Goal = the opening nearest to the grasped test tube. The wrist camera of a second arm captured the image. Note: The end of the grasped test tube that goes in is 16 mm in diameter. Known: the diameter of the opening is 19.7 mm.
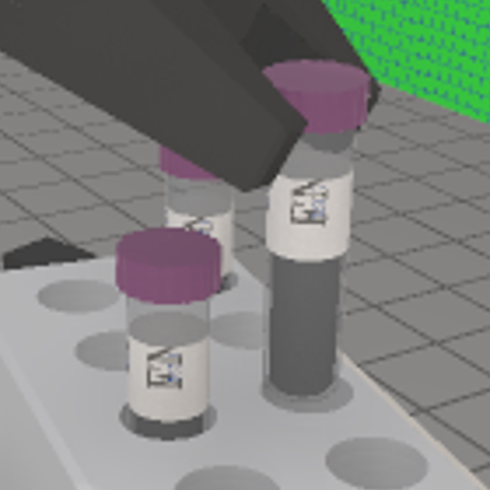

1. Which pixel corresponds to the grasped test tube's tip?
(300, 384)
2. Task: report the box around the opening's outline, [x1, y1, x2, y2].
[260, 368, 353, 413]
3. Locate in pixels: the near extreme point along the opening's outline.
(305, 413)
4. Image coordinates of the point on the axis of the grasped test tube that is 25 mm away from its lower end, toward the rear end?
(305, 275)
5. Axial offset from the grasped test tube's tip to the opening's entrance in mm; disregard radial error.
2 mm
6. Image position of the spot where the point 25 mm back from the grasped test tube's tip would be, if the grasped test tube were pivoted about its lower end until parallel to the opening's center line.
(307, 273)
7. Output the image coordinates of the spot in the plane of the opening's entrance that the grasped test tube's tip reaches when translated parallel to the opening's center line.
(300, 393)
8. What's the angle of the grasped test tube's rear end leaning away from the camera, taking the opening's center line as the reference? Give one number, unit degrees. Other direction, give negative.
-2
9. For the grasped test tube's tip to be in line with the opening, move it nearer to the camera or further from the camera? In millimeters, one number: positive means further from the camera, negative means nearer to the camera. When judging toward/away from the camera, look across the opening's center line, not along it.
2
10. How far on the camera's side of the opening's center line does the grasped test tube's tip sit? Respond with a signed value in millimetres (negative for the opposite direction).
2
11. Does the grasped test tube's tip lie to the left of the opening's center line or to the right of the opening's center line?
Left
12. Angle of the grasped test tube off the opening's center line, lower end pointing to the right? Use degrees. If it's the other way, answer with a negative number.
1
